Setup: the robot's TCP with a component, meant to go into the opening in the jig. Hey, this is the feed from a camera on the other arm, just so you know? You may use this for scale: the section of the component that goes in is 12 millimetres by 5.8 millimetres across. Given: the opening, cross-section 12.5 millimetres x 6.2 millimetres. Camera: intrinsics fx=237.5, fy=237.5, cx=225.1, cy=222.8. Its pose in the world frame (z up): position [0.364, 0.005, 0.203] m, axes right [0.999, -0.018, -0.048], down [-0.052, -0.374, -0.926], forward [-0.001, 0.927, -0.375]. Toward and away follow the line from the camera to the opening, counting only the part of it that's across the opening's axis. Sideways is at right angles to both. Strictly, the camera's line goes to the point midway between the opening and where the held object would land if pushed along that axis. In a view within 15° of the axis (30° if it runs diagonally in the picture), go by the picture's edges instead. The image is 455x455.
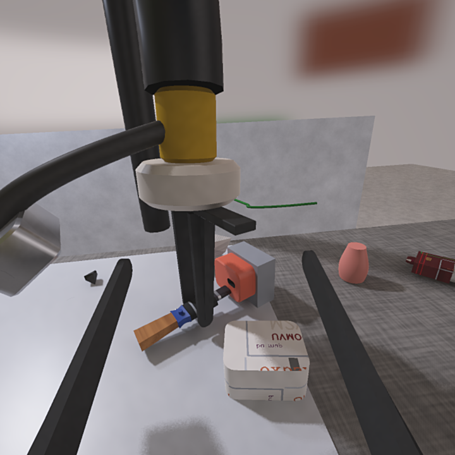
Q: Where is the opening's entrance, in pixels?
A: (231, 283)

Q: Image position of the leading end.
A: (227, 289)

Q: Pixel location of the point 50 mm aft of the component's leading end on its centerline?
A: (183, 314)

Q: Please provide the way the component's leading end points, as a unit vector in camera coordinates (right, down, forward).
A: [0.82, -0.33, 0.47]

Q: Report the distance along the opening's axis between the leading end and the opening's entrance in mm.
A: 0.4 mm

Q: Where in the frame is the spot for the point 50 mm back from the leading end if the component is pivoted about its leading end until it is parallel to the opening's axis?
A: (182, 310)

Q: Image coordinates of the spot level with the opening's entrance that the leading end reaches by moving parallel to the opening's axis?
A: (228, 289)

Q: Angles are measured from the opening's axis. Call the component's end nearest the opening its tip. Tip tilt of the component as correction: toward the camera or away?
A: As correction, the tip should be tilted 3° away from the camera.

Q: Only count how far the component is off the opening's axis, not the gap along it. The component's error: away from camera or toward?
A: Away from the camera.

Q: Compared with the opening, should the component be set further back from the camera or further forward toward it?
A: Further forward

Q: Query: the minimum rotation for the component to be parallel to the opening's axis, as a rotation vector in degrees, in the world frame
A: [-3, 4, 0]

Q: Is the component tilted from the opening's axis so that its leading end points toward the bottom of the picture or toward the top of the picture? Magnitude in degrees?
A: Up, 4°

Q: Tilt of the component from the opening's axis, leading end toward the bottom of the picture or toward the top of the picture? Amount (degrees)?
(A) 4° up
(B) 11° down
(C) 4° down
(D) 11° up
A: A

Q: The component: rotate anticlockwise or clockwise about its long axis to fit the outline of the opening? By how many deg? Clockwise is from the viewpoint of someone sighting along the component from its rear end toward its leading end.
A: Hard to tell from this view: somewhere between 17° clockwise and 21° anticlockwise. A closer look or another angle would help.

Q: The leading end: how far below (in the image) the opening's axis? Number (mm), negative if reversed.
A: +4.0

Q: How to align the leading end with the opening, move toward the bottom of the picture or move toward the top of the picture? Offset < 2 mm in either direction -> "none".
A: Up

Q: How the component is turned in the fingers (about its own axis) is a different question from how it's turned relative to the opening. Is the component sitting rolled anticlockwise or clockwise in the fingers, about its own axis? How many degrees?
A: Can't tell exactly from this view: probably between 28° clockwise and 10° anticlockwise. A closer look or another angle would help.

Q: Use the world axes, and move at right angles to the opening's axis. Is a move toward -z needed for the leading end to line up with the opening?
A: No
